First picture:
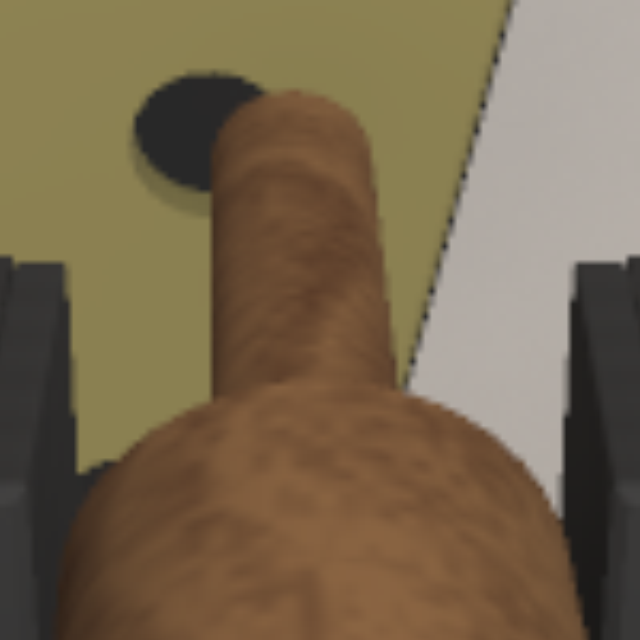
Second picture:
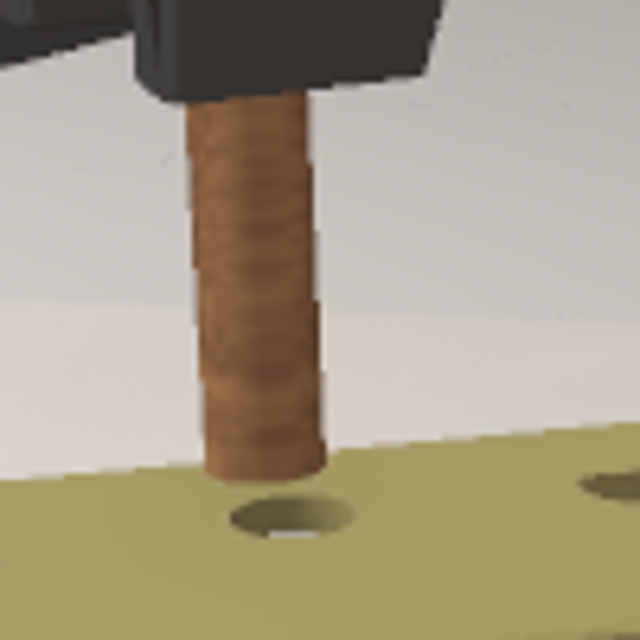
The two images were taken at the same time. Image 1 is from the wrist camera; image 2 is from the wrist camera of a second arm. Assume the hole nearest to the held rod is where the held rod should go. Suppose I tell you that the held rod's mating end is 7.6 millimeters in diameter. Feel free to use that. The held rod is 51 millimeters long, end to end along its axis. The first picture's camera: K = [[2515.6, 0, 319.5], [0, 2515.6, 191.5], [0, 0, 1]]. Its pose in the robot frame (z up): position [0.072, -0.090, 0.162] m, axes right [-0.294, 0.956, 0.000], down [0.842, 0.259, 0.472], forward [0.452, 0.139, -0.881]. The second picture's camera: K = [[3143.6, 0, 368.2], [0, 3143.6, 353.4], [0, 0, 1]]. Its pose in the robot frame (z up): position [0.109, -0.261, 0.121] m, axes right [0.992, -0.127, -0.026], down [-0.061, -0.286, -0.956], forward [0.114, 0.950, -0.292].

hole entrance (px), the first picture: (211,146)
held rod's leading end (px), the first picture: (291,163)
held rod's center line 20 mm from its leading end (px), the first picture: (304,393)
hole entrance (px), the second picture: (293,516)
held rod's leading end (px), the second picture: (265,466)
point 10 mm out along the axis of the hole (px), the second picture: (288,361)
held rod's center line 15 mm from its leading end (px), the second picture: (253,233)
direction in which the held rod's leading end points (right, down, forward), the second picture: [0.04, 0.96, 0.26]
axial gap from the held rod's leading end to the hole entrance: 2.1 mm
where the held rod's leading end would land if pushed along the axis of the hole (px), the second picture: (266,498)
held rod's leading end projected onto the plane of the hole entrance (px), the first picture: (292,142)
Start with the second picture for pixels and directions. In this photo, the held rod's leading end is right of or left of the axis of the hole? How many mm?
1.6 mm left
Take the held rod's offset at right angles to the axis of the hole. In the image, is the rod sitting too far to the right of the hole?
No
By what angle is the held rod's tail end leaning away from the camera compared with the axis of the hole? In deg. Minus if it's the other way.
1.8
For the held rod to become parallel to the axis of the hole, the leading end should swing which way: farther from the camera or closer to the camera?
farther
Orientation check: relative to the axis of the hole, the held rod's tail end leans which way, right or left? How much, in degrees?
0.8° left
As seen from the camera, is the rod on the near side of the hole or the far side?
far
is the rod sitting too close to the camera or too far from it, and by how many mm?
too far from the camera, 3.5 mm
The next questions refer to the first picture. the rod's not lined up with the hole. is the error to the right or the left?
to the right
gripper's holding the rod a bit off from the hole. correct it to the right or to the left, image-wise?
to the left
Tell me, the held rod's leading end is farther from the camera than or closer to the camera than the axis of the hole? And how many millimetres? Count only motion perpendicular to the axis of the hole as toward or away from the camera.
0.4 mm closer
